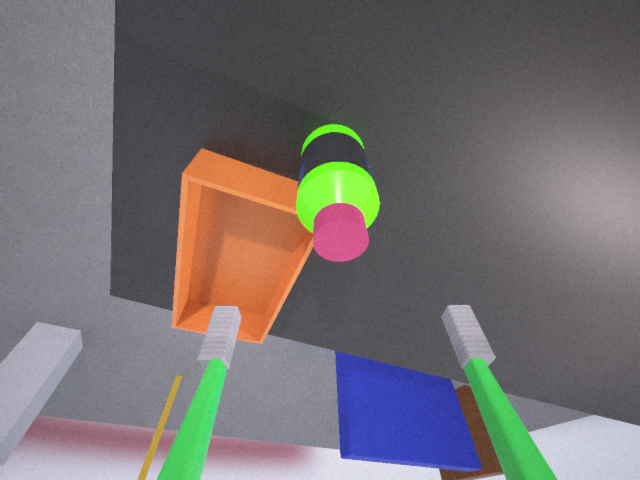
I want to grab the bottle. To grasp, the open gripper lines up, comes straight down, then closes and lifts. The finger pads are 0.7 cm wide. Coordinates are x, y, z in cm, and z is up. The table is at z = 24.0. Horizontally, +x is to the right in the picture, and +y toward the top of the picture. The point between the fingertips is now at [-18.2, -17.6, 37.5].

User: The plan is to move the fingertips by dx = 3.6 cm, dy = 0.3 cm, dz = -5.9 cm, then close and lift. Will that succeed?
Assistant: No.

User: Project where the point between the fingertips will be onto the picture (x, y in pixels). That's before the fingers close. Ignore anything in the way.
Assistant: [398, 218]

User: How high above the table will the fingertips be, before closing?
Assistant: 7.6 cm

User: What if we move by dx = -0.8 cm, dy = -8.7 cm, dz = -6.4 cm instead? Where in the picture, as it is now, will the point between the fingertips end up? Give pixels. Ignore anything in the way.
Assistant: [320, 304]

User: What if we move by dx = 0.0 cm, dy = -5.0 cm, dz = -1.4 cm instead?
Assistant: [335, 339]

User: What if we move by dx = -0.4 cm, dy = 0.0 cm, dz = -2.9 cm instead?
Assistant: [329, 260]

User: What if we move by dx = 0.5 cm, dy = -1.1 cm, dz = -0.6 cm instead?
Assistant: [350, 313]

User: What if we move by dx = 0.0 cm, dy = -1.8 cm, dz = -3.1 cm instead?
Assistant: [336, 281]

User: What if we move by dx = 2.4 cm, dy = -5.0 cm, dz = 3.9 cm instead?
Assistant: [397, 456]

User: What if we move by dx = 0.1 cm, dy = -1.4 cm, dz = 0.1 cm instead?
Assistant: [343, 330]

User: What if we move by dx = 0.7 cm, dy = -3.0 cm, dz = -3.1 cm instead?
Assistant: [348, 295]
